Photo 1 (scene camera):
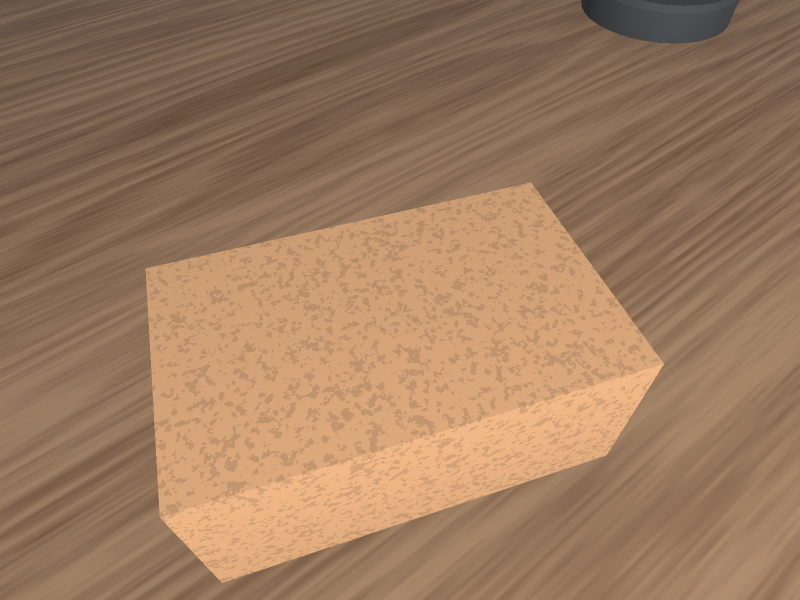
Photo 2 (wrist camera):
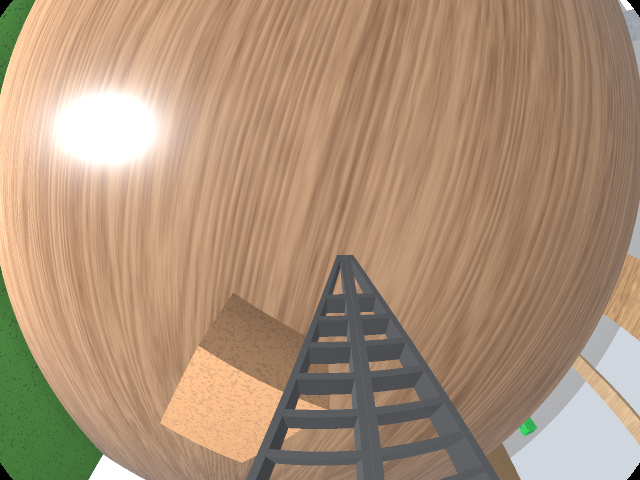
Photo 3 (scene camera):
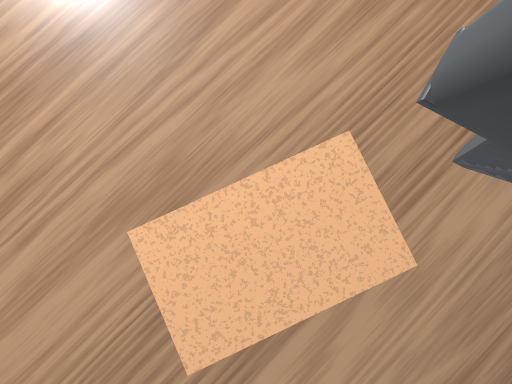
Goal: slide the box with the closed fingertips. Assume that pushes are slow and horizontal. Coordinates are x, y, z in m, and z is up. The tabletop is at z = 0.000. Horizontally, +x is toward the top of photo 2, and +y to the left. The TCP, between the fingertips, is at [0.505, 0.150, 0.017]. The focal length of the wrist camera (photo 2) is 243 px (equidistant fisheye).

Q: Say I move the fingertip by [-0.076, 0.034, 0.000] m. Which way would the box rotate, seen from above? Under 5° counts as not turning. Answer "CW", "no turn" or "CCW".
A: CW

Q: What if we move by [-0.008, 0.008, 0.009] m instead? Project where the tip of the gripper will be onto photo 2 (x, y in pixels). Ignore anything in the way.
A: [327, 284]

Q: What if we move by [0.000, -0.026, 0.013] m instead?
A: [406, 270]

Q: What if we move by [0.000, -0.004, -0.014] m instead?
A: [349, 249]
